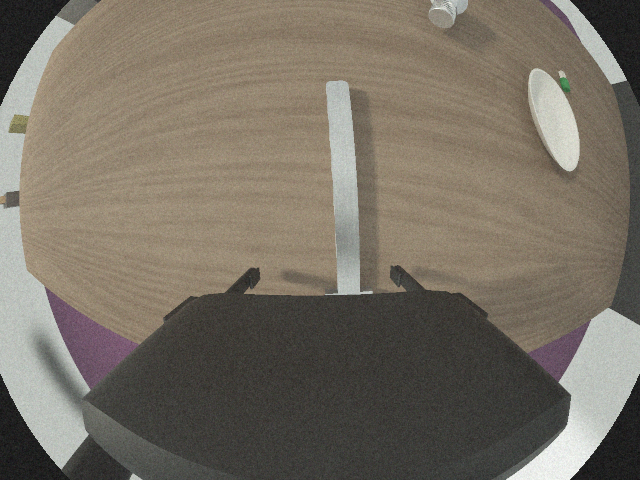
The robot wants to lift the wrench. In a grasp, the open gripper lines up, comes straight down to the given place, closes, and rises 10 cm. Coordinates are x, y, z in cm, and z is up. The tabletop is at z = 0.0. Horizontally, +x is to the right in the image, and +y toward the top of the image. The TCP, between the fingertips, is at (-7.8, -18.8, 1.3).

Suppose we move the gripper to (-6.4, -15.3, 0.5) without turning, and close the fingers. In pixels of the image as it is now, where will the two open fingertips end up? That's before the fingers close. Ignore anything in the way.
(278, 223) and (406, 222)

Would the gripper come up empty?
No

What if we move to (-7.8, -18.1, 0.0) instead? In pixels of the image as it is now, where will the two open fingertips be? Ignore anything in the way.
(264, 258) and (385, 256)
